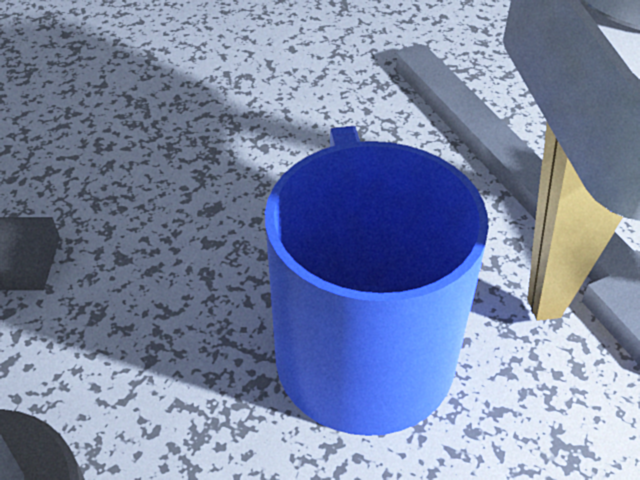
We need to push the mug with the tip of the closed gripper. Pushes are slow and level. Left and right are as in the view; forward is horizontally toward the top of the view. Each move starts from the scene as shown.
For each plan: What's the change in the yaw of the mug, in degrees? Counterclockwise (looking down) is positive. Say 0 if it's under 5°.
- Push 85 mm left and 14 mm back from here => 0
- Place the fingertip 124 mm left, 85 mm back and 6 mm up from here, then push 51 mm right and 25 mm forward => 23
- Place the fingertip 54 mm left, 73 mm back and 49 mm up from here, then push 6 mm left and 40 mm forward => 12
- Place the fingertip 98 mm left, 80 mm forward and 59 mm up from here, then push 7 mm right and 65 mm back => 0
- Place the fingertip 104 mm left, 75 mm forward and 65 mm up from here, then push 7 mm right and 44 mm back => 0
